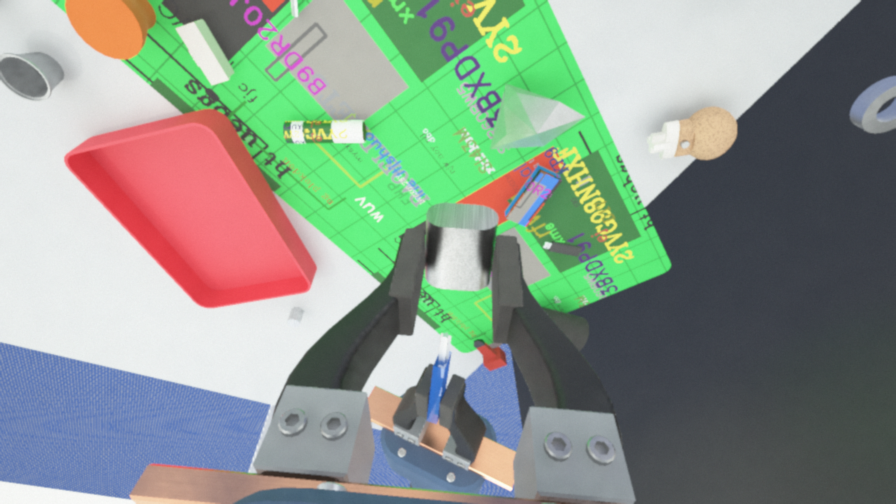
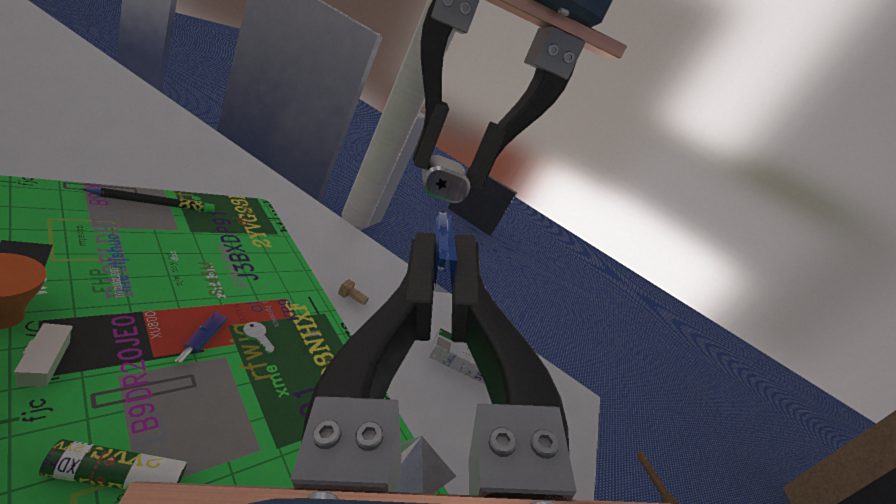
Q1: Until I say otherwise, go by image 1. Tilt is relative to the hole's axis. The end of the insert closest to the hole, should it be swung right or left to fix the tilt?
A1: It should be swung left.
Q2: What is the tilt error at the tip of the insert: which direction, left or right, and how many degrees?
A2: Right, 3°
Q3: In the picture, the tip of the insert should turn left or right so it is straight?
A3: left
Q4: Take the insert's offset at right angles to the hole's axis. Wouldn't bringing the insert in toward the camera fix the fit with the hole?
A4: Yes
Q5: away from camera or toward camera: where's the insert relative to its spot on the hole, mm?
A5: away from camera, 4.0 mm
